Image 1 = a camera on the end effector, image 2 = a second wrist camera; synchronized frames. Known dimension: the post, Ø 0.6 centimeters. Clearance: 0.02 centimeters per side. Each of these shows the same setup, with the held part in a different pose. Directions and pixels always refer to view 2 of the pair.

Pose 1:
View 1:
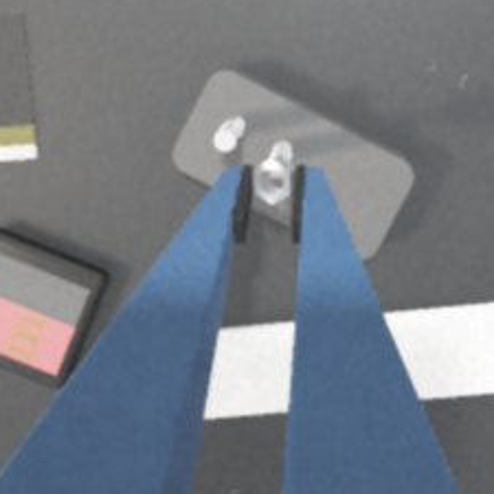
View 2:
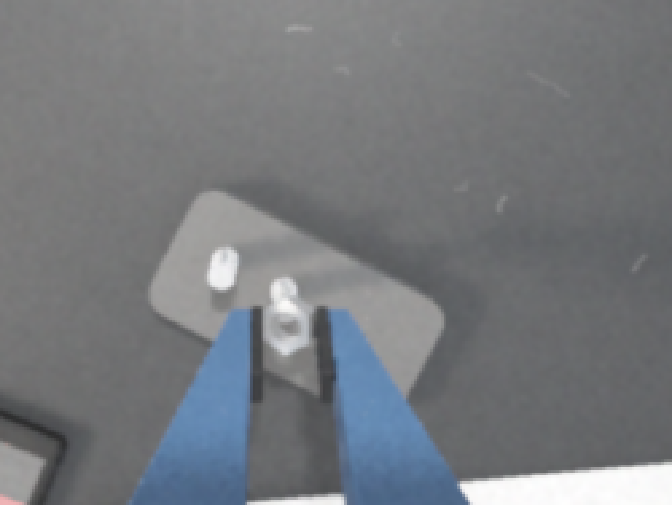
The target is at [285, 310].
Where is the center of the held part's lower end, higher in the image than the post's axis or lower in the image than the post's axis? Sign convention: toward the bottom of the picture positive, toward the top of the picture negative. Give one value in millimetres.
0
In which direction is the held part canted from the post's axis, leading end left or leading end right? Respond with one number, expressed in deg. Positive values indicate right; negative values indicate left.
19
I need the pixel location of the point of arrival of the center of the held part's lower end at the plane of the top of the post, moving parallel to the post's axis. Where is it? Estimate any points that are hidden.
[292, 309]

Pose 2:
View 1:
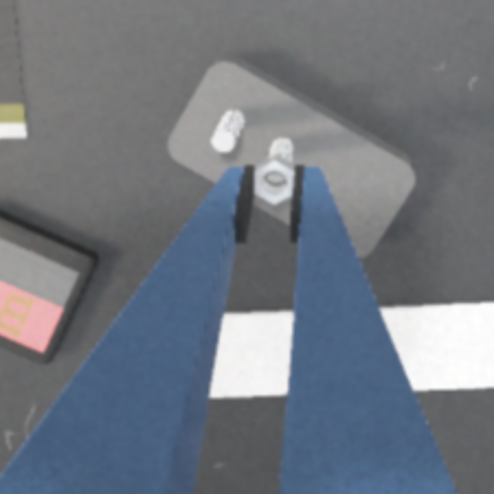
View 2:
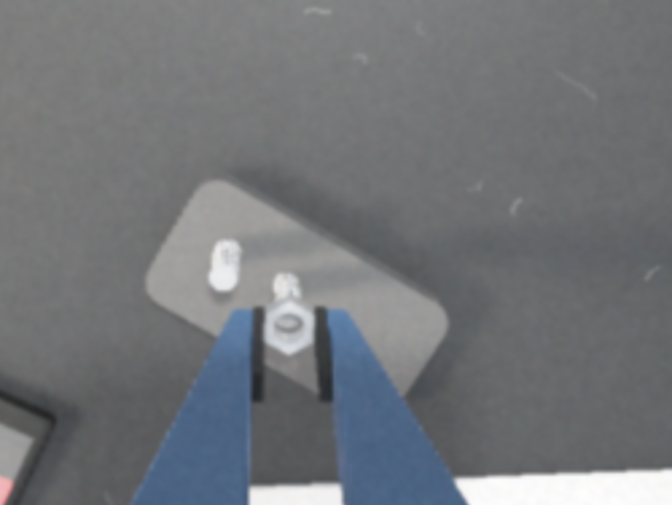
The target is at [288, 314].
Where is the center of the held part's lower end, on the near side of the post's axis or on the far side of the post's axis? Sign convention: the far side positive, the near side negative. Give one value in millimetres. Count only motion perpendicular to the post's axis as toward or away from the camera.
0
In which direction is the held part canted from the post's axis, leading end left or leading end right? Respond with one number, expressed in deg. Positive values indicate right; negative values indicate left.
0
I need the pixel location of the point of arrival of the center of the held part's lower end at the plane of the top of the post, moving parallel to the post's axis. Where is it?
[288, 314]

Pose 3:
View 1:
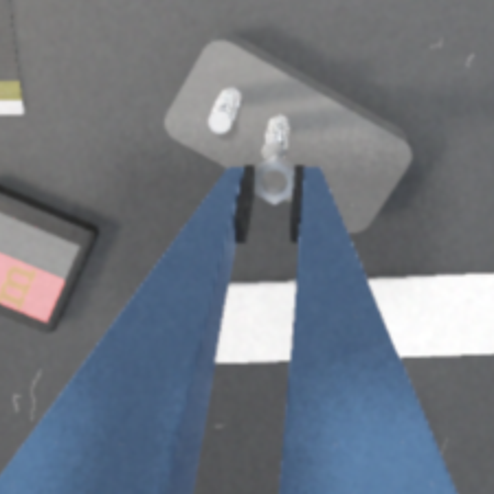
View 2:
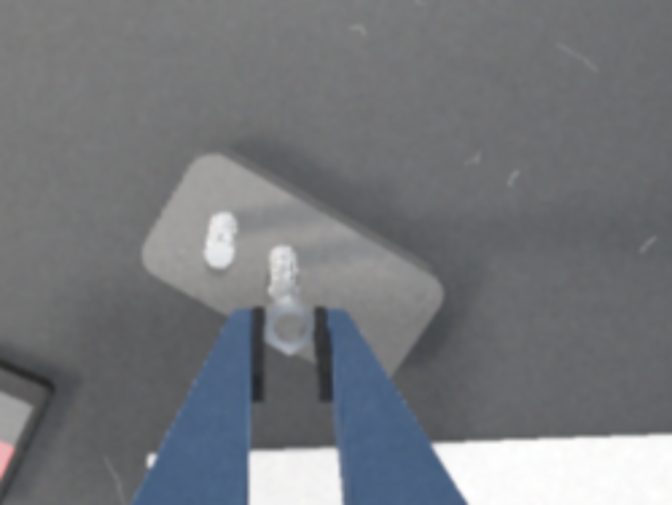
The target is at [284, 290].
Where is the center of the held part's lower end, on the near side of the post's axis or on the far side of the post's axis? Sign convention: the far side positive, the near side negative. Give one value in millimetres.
5
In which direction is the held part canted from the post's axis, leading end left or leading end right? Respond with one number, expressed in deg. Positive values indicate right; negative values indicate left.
-1
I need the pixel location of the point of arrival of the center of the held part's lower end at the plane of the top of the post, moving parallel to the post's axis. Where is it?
[288, 311]

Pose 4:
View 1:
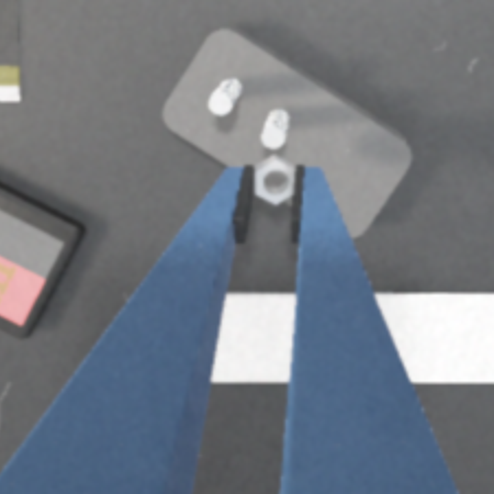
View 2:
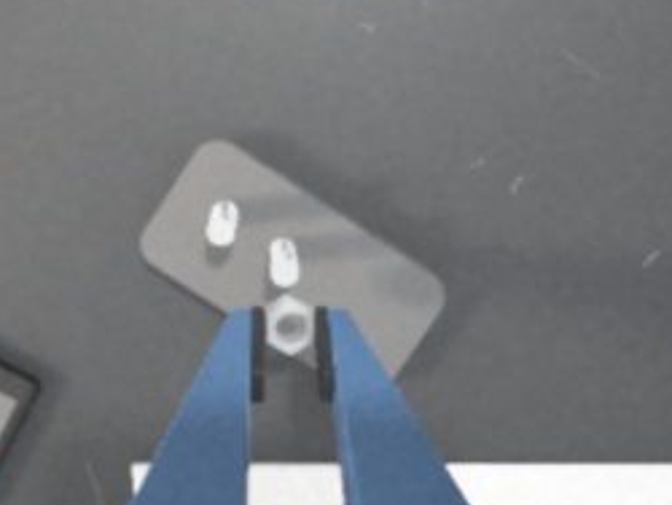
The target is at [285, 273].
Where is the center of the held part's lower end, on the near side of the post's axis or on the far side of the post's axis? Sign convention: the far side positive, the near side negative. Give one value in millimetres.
10
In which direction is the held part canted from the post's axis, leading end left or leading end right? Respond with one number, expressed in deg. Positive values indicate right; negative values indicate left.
-10
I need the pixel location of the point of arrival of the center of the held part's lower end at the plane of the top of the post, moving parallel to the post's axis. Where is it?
[286, 318]

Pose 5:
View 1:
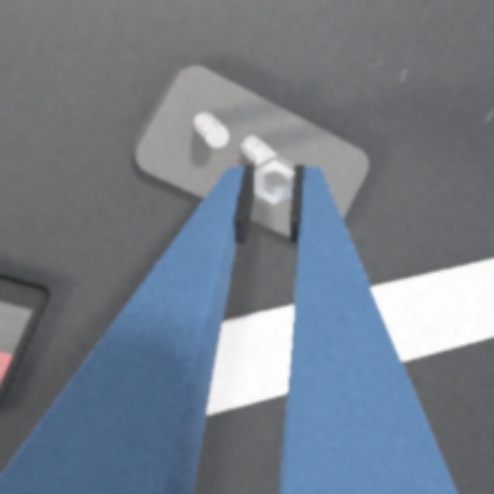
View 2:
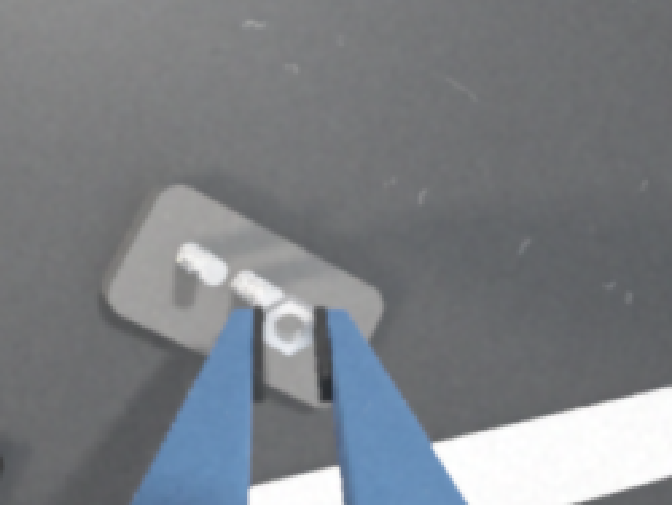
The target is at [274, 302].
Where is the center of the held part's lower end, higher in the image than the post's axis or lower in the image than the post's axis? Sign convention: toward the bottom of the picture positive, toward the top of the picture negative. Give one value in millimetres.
1
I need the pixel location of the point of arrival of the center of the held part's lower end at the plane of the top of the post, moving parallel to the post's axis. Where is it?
[268, 306]

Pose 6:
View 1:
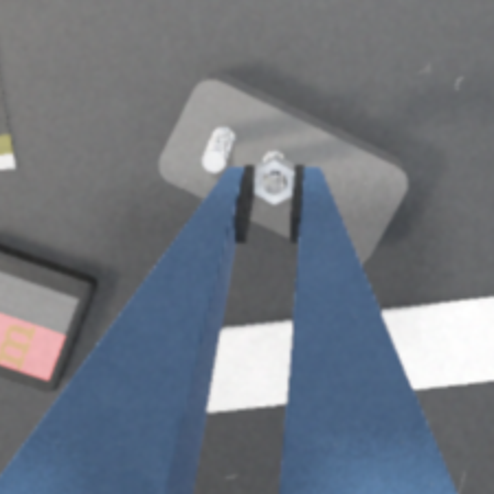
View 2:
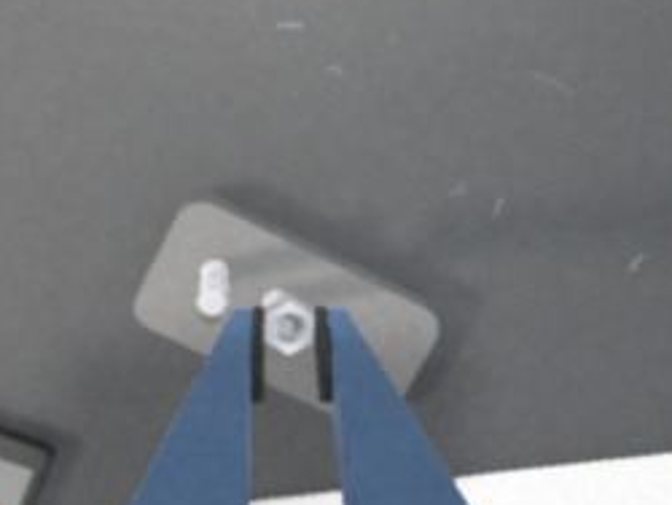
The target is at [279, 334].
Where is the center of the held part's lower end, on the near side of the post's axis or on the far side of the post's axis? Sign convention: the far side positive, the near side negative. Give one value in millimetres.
-4
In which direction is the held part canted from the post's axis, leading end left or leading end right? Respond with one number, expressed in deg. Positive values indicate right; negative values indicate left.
2
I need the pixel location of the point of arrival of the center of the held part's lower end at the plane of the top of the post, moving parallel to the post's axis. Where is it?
[288, 315]
